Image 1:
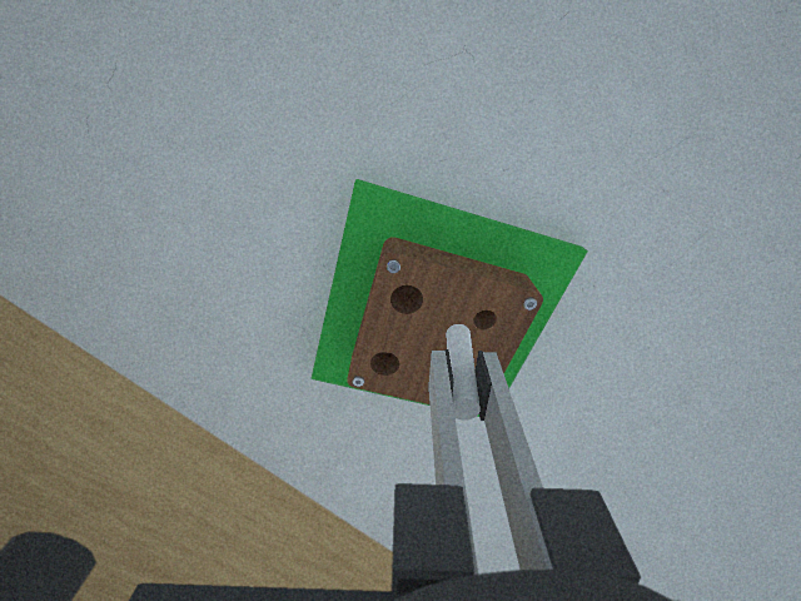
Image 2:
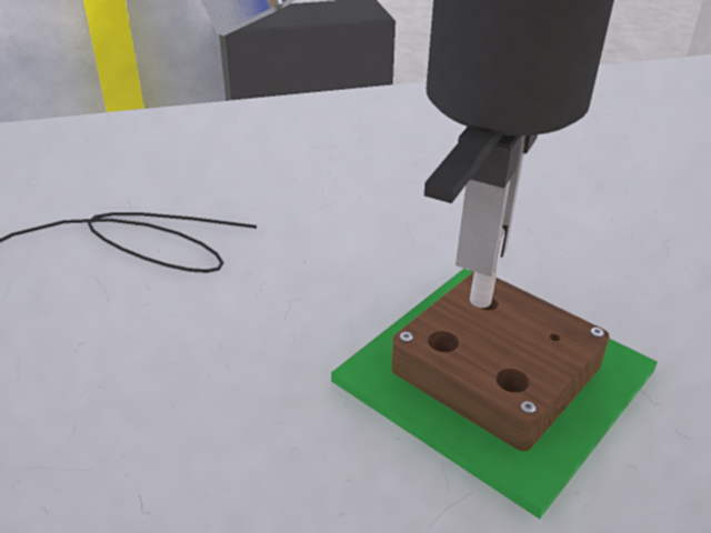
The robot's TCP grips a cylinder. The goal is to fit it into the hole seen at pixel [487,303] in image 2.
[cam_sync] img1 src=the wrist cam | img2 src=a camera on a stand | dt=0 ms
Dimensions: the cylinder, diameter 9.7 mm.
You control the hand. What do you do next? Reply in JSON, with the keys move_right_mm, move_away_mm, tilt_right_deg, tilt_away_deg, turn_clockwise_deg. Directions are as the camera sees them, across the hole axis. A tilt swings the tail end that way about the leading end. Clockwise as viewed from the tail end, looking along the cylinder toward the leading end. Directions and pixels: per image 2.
{"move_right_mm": 3.4, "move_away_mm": 13.0, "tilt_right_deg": -2, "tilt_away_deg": 5, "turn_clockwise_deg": 0}
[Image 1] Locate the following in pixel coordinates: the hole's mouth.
[485, 320]
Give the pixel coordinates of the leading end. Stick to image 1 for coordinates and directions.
[458, 333]
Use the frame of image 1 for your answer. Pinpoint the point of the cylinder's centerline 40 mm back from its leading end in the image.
[464, 408]
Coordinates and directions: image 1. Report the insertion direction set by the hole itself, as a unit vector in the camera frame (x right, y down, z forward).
[0.01, -0.48, 0.88]
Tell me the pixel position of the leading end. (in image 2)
[480, 299]
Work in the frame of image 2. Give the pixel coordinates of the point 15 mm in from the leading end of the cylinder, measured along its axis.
[485, 275]
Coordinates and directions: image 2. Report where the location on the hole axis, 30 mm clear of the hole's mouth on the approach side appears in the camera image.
[495, 252]
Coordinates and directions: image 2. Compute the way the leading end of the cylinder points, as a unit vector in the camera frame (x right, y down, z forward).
[-0.02, 0.74, 0.67]
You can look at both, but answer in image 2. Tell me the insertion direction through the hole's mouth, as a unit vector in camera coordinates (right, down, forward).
[-0.02, 0.80, 0.60]
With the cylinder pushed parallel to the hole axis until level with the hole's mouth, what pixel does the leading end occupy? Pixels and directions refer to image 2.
[477, 319]
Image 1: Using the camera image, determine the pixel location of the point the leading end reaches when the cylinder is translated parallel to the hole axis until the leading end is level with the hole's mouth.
[454, 318]
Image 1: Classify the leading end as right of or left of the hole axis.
left
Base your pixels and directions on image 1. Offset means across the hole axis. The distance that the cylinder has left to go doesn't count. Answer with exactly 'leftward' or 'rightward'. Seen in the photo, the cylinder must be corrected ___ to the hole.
rightward
